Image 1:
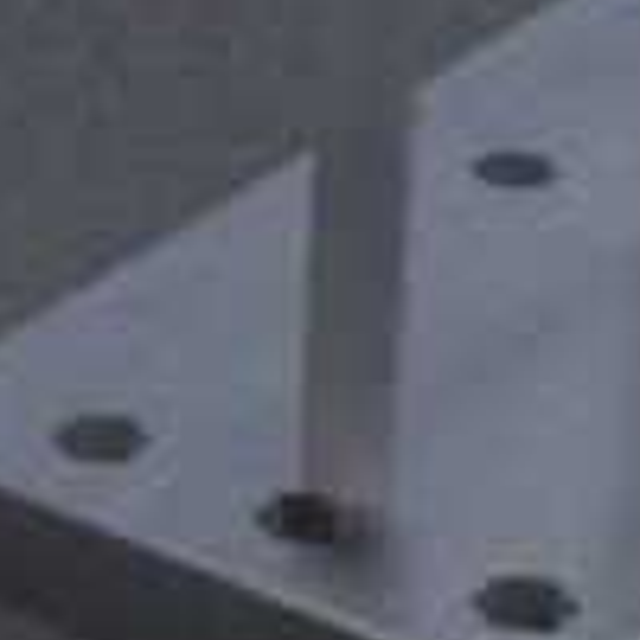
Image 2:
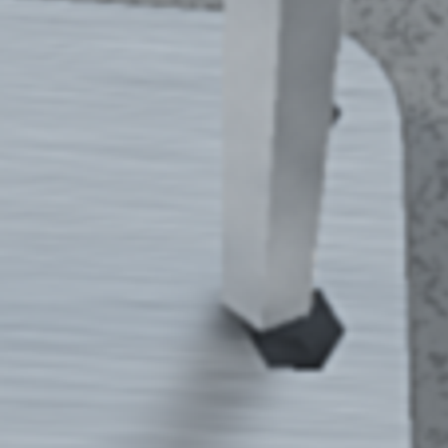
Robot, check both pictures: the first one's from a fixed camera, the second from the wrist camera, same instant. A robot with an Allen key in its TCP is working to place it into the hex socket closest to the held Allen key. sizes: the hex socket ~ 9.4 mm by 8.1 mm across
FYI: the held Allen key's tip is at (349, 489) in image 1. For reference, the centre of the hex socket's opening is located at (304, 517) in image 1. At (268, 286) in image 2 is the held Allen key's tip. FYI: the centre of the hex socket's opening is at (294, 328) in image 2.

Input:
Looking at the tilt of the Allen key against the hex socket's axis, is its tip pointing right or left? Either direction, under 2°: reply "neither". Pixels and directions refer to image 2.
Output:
right

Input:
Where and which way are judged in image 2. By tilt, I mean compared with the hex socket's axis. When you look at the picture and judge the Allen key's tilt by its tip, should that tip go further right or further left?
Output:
The tip should go further left.

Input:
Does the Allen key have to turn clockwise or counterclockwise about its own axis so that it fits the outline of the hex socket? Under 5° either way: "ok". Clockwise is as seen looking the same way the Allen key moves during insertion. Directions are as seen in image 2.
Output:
clockwise

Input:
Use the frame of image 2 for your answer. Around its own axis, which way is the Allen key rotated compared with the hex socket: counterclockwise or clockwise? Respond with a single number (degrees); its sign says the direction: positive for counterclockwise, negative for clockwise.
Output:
22.0

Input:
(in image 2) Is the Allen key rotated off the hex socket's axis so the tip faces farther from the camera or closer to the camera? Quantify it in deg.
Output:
3.2° farther

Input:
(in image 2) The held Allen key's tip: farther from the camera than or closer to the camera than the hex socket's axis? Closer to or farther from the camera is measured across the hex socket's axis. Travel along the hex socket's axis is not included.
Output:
farther
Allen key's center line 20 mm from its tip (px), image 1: (359, 266)
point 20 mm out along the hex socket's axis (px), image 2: (333, 217)
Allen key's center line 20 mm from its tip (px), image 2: (275, 172)
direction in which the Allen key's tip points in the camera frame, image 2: [0.00, 0.27, 0.96]
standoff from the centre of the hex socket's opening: 0.24 cm
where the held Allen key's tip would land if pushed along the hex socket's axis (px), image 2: (264, 298)
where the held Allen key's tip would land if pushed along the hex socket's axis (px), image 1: (349, 514)

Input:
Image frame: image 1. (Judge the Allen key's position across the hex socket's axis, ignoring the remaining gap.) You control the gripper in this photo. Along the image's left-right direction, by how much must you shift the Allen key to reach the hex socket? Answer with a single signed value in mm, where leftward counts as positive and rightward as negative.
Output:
+3.7 mm

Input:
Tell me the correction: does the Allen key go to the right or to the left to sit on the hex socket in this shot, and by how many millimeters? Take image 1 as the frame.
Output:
To the left, 3.7 millimeters
